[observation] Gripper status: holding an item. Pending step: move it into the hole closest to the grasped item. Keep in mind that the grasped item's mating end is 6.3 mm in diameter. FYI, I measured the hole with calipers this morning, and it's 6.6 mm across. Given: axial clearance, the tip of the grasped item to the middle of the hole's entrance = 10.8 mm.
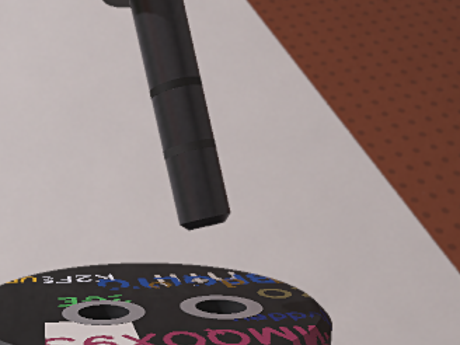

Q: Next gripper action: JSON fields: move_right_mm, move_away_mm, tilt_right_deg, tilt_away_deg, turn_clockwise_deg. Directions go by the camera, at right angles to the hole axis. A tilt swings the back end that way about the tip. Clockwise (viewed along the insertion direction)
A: {"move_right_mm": 2.0, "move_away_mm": 2.5, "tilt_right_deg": 14, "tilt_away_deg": -10, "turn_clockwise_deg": 0}
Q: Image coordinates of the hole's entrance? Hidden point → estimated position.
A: [220, 306]
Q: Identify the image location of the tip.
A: [206, 226]
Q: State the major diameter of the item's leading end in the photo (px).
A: 37 px
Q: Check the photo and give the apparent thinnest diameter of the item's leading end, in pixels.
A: 0 px
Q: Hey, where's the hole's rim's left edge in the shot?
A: [195, 305]
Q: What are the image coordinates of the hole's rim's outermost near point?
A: [221, 314]
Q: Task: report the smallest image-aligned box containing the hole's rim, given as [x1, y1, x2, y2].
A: [195, 299, 246, 314]
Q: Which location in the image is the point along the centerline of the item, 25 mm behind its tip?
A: [161, 25]
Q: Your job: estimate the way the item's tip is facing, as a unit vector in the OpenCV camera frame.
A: [0.22, 0.98, 0.02]
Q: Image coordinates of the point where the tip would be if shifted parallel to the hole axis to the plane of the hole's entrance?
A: [205, 312]
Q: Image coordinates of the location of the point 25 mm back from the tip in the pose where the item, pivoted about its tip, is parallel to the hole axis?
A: [210, 7]
